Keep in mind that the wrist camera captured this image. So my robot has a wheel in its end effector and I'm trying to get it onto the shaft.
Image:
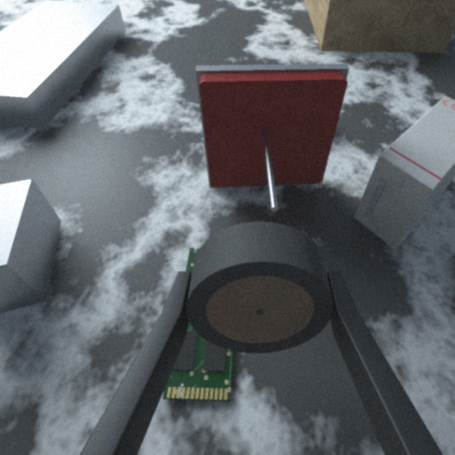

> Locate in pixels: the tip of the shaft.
(274, 209)
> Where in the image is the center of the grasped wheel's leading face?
(258, 268)
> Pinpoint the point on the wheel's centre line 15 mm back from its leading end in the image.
(259, 304)
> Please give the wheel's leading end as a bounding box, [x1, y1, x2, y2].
[194, 220, 322, 308]
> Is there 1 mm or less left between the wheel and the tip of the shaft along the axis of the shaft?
no
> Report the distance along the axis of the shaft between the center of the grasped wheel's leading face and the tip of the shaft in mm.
22.0 mm
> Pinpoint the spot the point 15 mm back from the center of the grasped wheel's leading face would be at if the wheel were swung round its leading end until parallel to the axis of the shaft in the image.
(261, 309)
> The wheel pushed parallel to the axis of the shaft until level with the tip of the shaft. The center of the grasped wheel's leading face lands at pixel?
(255, 218)
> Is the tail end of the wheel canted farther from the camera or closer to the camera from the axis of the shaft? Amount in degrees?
closer, 14.7°
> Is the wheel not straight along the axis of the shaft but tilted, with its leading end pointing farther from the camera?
yes
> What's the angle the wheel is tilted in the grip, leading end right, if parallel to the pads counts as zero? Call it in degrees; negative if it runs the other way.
-1.4
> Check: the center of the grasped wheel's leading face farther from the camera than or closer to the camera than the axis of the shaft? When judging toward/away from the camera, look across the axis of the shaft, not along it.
farther
